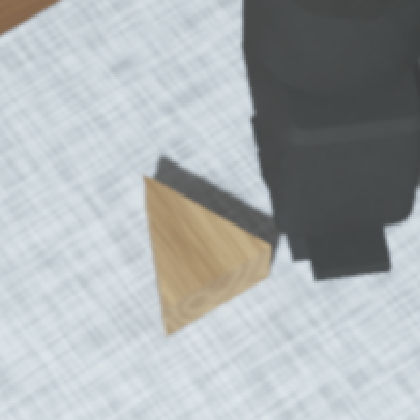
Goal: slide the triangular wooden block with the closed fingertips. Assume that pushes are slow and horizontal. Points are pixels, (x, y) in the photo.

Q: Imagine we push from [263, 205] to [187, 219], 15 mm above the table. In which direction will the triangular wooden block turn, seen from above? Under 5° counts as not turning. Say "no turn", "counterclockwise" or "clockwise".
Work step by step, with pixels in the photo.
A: In the photo, it goes mostly left.
The center of mass is at [192, 257].
The push's line passes above the center of mass.
Pushing left, above the center of mass, turns it counterclockwise.
Answer: counterclockwise
